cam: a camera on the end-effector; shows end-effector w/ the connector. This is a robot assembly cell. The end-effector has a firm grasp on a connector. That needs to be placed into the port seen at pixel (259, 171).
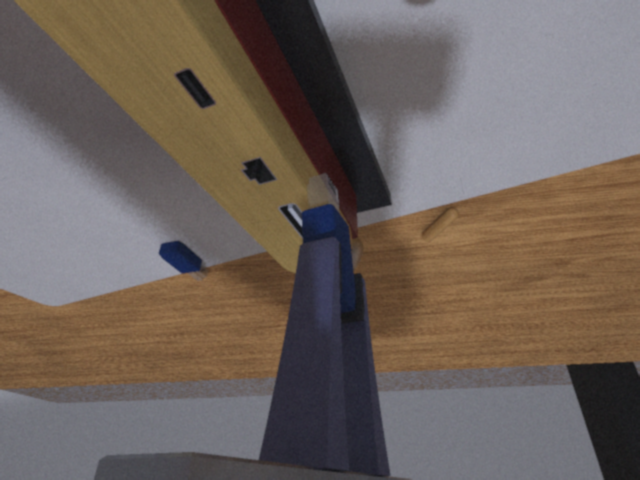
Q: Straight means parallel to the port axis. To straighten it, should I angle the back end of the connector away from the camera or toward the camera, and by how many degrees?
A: Toward the camera, 5 degrees
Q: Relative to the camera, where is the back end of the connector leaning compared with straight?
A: Away from the camera
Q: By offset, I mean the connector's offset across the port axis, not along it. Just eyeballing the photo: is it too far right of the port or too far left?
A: It's too far right.
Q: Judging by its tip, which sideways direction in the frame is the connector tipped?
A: Left
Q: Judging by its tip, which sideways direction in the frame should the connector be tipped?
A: Right
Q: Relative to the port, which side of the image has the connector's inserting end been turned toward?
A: Left
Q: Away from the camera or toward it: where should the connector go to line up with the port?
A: Away from it
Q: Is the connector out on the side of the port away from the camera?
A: No
